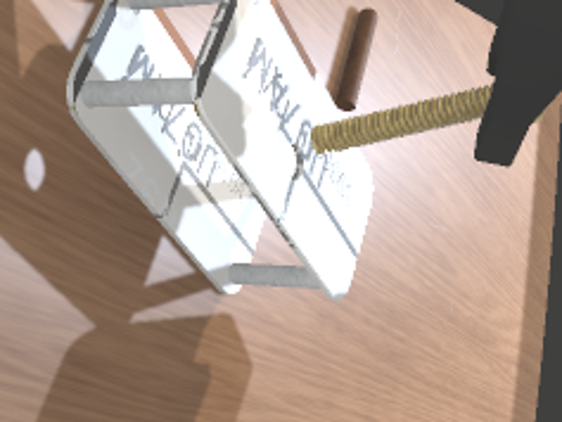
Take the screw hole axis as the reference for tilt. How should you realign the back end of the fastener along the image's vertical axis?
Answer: Tilt it down
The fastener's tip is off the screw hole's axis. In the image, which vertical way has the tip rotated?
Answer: Down
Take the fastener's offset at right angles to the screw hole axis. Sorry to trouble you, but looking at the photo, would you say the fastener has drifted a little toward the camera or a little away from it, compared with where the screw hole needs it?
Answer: toward
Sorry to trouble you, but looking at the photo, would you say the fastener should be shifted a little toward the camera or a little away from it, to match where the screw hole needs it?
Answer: away
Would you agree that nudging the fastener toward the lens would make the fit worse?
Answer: Yes
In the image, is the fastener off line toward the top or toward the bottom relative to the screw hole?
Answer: Toward the top
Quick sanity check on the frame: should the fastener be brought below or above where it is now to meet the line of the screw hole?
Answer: Below
